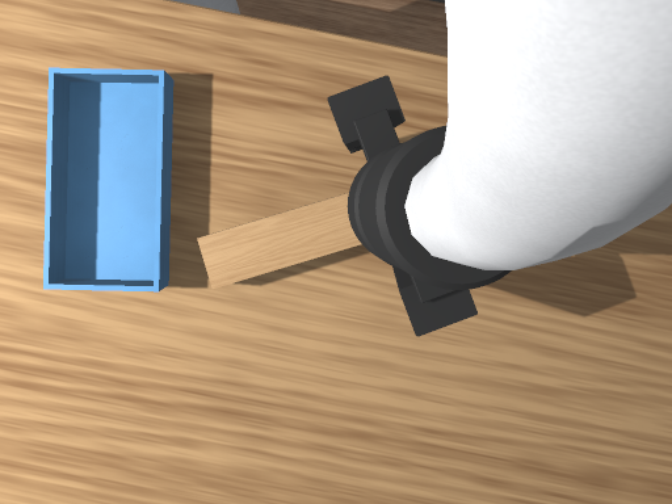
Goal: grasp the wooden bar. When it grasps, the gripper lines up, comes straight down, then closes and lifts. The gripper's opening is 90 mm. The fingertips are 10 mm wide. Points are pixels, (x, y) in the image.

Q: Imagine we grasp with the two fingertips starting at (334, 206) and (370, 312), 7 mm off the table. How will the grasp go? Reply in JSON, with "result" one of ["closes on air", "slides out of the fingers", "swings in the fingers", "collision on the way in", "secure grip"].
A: {"result": "collision on the way in"}
